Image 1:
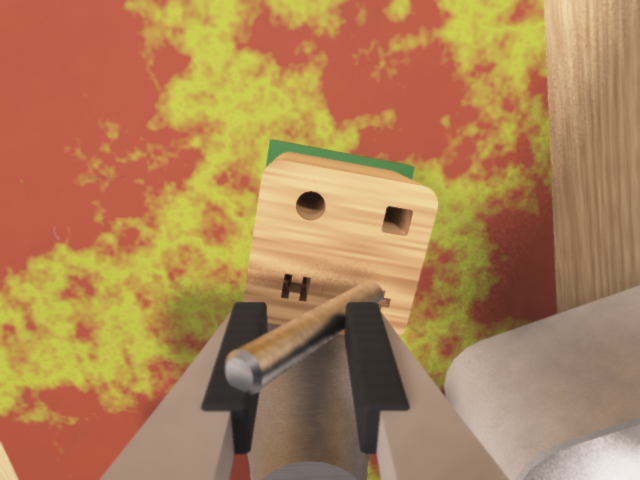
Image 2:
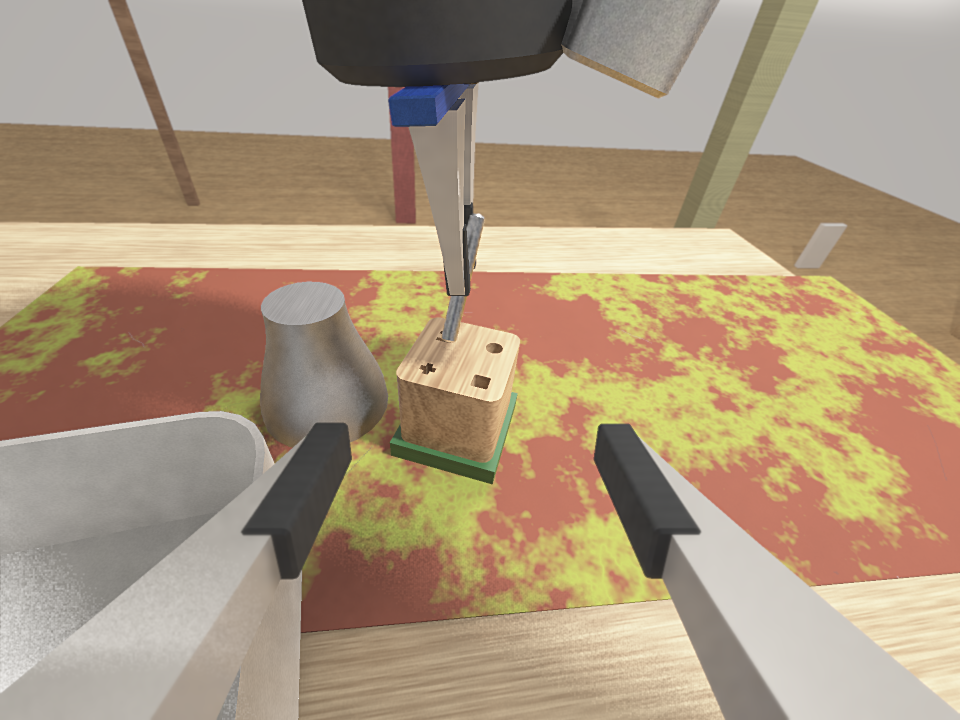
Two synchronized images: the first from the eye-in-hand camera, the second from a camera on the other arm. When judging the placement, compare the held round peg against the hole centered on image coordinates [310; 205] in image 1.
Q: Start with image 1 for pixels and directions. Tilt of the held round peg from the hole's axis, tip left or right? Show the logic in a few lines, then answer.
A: Tip at (371, 293)
50 mm back along its center line: (245, 371)
If it were straight, that would be at (432, 445)
The difference has a component of 162.7 px left
At about 7.43 px/mm, that's 162.7 / 7.43 = 21.9 mm
Its rear end leans asin(21.9 / 50) = 26° that way, so its tip points right
Final answer: Right
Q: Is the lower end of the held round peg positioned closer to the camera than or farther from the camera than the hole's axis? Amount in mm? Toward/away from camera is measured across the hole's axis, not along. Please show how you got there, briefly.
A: Image 1: tip at (371, 293), hole at (310, 205)
Image 2: tip at (448, 341), hole at (494, 348)
Let g be the gap along the axis, d the offset away from image 1's camera, and s the offset to the right in image 1
s ≈ 9.1 mm
In image 1 it looks 22.2 mm out along the axis: 0.18 g + 0.96 d - 0.23 s = 22.2
In image 2 it looks 0.5 mm out along the axis: 0.78 g - 0.18 d - 0.6 s = 0.5
Solving: g = 12.9 mm, d = 22.9 mm
Final answer: Farther, 22.9 mm
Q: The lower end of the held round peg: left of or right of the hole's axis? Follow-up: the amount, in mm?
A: Right, 9.1 mm
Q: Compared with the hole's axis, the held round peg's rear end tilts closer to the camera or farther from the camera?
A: Closer
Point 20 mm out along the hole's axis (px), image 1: (311, 222)
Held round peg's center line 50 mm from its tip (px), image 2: (476, 218)
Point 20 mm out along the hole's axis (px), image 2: (498, 312)
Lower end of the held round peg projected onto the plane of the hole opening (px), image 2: (447, 364)
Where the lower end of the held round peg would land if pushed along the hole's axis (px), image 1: (364, 274)
